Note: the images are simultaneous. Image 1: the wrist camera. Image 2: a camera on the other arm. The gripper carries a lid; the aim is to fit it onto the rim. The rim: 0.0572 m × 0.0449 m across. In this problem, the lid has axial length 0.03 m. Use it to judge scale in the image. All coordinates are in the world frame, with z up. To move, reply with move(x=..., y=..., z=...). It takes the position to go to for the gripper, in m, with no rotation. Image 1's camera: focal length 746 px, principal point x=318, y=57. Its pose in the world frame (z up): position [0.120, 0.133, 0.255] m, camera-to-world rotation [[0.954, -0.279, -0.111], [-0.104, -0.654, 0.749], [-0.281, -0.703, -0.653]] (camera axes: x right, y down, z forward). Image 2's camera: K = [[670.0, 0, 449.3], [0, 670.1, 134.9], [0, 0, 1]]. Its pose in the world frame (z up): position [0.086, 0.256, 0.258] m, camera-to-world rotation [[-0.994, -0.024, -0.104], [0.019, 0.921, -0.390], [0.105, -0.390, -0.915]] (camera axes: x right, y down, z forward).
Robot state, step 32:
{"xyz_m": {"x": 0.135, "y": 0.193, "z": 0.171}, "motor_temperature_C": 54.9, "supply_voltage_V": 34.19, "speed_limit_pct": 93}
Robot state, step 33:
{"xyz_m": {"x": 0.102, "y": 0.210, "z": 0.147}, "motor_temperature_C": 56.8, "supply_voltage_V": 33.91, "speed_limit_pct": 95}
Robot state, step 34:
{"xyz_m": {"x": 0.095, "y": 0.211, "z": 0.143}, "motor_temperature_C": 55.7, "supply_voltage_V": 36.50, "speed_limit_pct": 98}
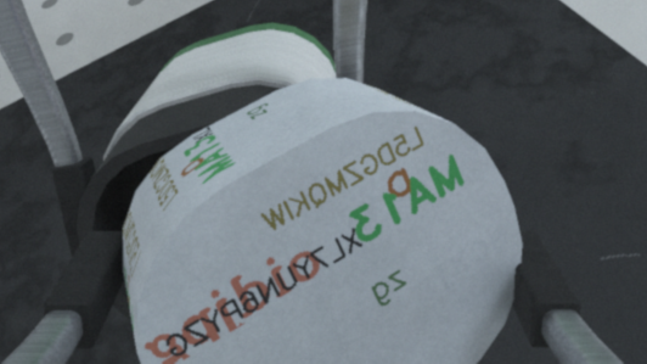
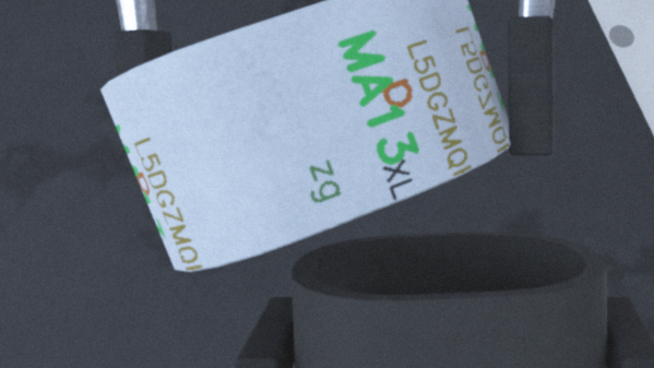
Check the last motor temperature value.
55.7 C
